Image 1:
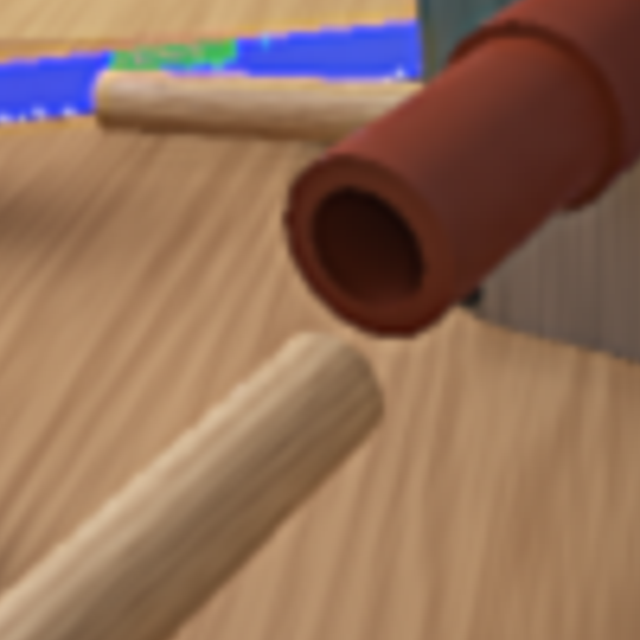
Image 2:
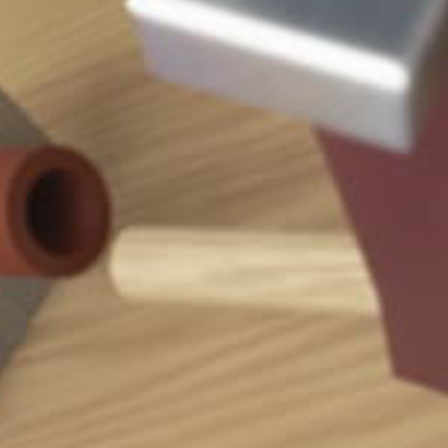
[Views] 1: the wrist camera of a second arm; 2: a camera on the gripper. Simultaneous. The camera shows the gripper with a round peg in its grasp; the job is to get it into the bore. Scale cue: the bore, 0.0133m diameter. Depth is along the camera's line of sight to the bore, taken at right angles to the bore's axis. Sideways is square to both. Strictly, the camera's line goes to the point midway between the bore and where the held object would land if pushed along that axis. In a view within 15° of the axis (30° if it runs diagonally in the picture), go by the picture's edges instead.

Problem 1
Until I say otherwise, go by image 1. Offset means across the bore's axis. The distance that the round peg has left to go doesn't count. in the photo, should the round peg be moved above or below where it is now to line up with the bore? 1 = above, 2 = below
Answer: 1

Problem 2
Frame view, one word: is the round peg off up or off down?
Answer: down

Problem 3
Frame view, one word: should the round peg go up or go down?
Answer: up

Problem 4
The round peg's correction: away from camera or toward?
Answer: Toward the camera.

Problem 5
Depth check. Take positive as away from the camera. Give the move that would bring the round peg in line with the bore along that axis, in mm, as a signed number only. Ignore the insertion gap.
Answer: -8.5

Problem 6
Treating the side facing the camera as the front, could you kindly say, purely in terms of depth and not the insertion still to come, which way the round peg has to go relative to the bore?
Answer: Toward the front
